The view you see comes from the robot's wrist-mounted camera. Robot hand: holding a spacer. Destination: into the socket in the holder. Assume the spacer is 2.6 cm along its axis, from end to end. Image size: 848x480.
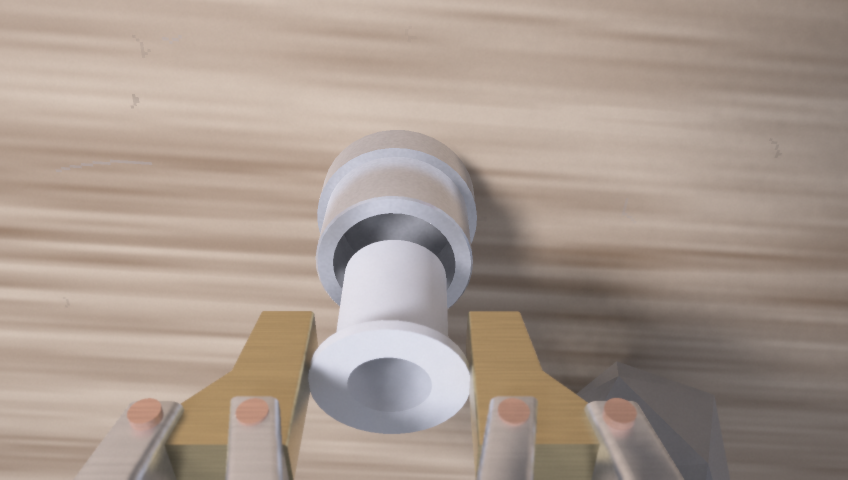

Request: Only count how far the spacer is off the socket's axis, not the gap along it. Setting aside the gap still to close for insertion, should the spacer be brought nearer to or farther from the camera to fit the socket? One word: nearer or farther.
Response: nearer

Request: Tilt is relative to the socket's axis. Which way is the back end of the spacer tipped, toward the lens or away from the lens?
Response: Away from the lens

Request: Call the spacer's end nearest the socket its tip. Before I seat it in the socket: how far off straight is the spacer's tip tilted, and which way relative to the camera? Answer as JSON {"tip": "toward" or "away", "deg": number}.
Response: {"tip": "toward", "deg": 7}

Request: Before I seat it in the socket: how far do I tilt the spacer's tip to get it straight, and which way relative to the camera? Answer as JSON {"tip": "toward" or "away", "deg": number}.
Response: {"tip": "away", "deg": 7}
